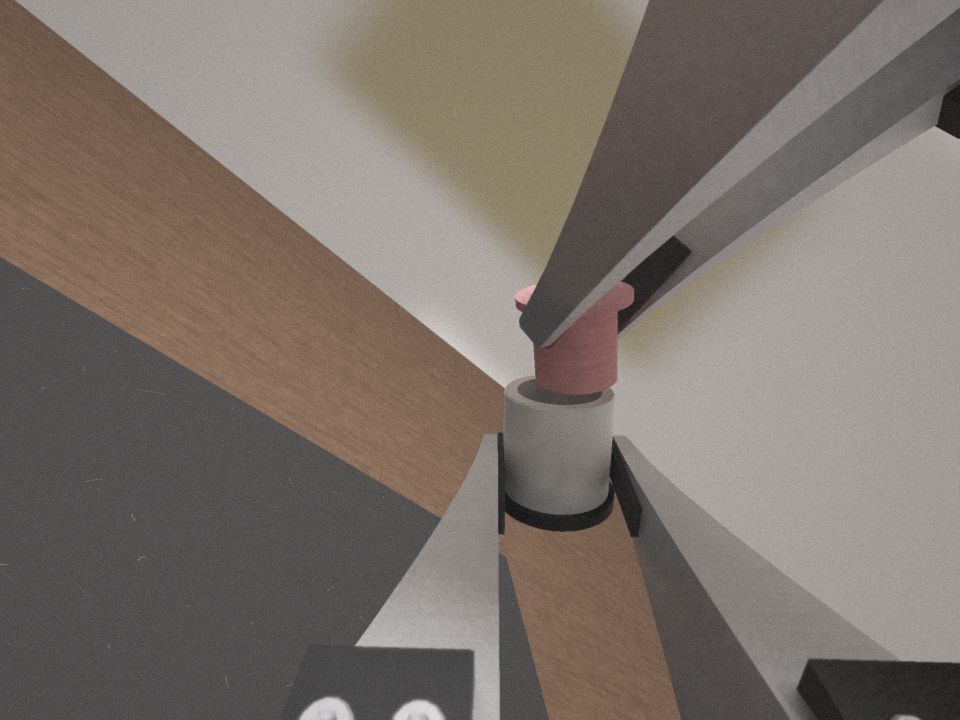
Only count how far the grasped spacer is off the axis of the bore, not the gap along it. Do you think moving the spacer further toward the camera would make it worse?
No
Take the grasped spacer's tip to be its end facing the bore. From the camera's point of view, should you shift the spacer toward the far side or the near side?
The near side
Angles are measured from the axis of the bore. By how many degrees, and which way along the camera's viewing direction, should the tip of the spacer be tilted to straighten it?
7° toward the camera
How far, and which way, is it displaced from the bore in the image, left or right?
3.6 mm right
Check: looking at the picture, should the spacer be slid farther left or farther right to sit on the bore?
Farther left
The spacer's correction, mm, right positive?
-3.6 mm
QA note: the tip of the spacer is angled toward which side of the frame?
Right
